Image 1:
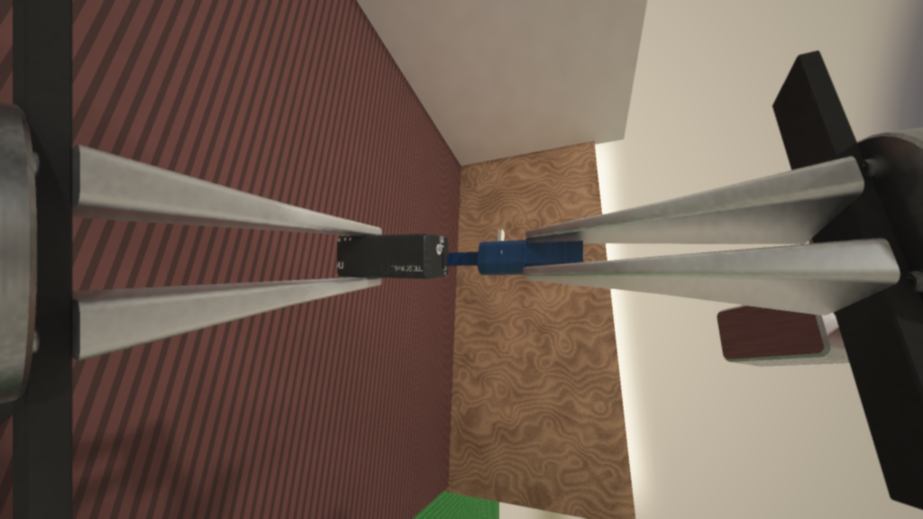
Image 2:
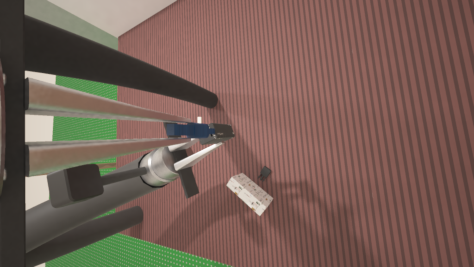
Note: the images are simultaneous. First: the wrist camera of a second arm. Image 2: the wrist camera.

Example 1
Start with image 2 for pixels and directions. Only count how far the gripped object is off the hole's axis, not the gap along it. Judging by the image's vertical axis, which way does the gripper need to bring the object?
Down
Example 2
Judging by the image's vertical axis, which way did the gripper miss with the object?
Up
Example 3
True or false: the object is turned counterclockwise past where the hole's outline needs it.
False
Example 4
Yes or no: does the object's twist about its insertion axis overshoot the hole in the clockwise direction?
Yes
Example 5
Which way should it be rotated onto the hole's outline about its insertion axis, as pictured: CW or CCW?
CCW
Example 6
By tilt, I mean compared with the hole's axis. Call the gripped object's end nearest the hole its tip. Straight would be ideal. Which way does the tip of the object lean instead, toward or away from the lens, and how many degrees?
Toward the lens, 2°
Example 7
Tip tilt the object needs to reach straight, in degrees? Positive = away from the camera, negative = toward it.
+2°
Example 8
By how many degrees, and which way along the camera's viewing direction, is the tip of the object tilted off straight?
2° toward the camera
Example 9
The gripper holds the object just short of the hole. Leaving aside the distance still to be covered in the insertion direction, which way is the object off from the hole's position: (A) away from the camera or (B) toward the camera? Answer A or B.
B
